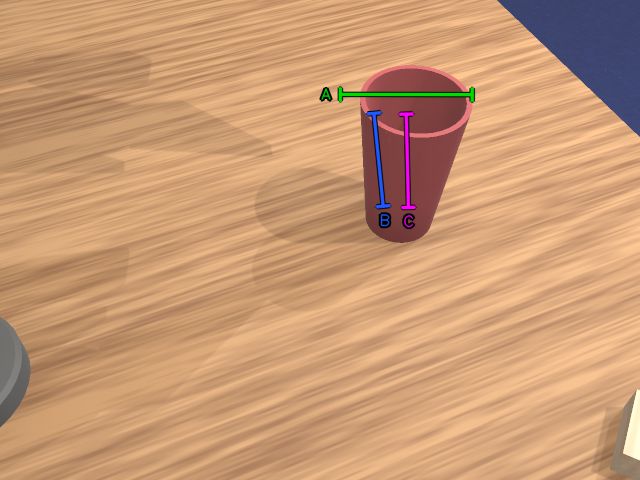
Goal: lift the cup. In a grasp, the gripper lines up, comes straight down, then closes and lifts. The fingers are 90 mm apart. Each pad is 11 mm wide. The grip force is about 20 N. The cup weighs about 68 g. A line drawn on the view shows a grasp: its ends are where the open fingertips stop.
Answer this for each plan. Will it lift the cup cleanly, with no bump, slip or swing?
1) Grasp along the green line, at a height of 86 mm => No
